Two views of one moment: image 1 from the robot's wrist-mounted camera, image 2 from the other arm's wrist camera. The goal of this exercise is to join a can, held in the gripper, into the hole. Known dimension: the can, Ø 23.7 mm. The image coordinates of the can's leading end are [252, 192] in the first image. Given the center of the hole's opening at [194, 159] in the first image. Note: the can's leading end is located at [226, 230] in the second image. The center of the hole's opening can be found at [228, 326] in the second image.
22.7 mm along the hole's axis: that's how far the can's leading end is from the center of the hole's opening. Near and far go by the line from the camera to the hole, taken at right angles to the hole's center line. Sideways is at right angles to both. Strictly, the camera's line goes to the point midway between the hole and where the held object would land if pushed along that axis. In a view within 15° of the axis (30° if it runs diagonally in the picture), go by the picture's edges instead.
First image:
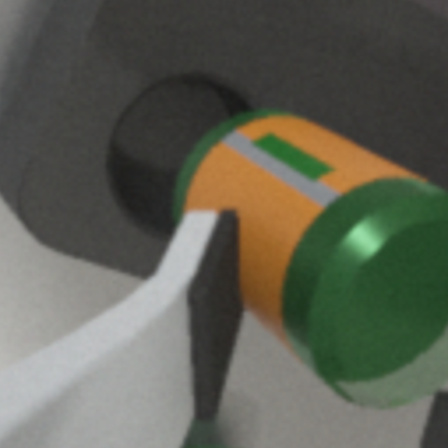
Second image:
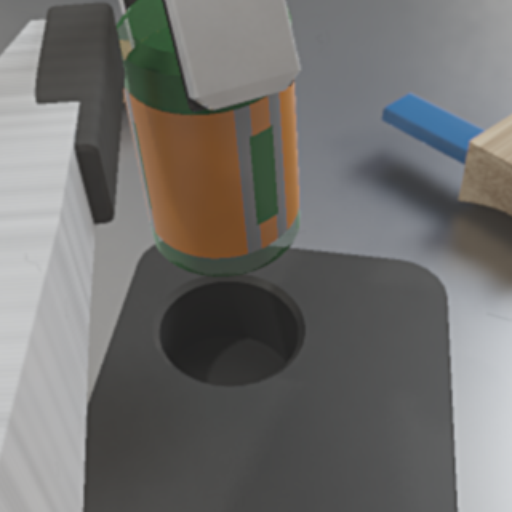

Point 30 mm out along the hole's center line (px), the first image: [273, 202]
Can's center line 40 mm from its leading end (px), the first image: [418, 308]
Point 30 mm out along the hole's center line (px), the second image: [227, 193]
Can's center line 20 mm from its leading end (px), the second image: [215, 133]
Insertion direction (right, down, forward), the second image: [0.02, 0.80, 0.60]
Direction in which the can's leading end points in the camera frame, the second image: [0.10, 0.76, 0.64]
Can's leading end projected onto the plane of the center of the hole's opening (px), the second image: [227, 327]
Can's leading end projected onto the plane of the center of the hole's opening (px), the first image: [195, 161]
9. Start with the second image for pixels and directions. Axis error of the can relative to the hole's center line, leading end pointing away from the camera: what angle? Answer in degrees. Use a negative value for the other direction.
+4
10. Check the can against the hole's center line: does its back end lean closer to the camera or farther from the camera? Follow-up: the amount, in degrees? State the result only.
Closer, 4°
